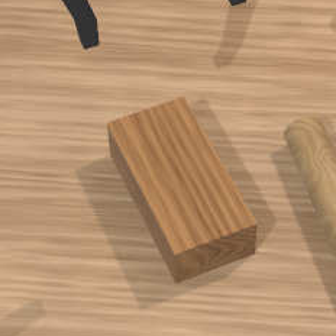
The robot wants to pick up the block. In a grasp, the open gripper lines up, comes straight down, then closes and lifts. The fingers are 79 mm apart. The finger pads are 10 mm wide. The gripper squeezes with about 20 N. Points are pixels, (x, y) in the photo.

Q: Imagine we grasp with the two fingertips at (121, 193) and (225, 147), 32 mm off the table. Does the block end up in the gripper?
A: Yes.
